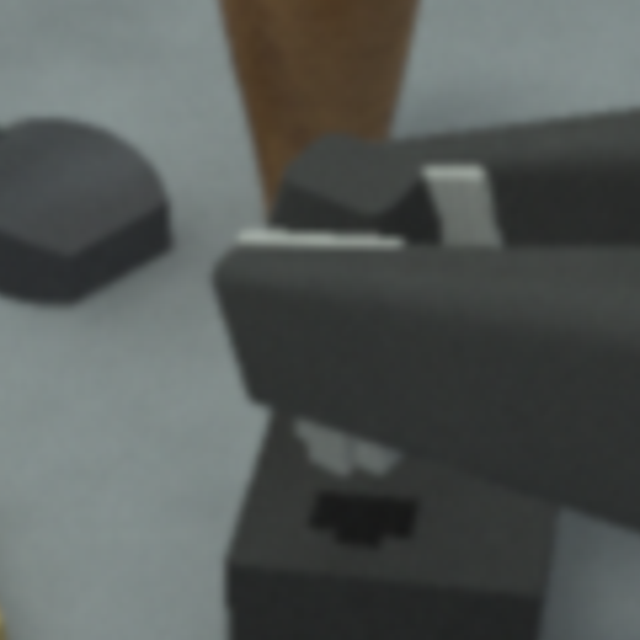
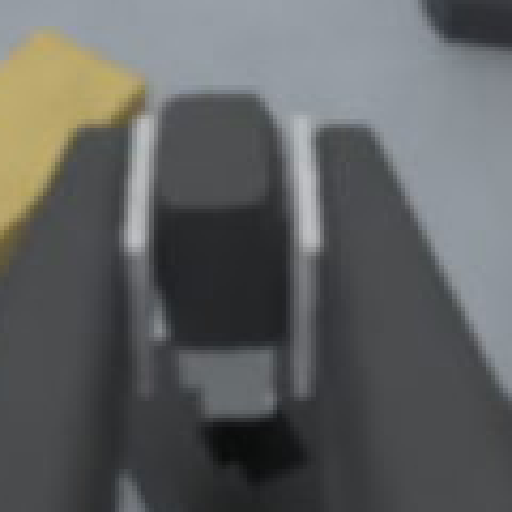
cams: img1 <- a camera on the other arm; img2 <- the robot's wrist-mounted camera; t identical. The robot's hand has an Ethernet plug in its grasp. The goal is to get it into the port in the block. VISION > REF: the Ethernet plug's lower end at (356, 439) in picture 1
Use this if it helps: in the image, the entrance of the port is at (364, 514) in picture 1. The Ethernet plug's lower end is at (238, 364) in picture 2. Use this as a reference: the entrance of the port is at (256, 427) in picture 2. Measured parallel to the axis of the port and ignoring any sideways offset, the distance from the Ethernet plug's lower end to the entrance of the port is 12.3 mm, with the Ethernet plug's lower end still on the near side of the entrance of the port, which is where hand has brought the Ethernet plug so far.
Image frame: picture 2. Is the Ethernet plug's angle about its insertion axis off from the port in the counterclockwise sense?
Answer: No.
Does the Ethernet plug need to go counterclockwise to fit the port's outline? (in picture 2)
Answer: Yes
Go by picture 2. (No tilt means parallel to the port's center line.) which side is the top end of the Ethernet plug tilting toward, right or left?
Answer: left
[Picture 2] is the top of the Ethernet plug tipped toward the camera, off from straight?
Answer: yes
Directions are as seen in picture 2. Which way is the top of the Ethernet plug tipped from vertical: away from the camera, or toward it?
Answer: toward
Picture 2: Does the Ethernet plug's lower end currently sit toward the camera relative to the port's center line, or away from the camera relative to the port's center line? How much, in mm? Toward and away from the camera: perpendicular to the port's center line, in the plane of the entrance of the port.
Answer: Toward, 0.5 mm
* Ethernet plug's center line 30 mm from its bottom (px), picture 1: (354, 216)
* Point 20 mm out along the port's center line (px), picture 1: (366, 371)
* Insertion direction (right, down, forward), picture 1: [0.06, 0.67, 0.74]
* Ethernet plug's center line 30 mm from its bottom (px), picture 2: (217, 184)
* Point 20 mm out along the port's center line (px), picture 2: (263, 316)
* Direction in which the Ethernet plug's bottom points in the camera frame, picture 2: [0.06, 0.70, 0.71]
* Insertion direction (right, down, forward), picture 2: [-0.03, 0.73, 0.68]
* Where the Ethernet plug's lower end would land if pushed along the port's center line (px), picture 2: (235, 430)
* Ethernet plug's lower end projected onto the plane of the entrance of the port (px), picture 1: (355, 525)
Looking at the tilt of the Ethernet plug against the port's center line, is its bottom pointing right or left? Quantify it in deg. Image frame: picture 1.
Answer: Right, 1°
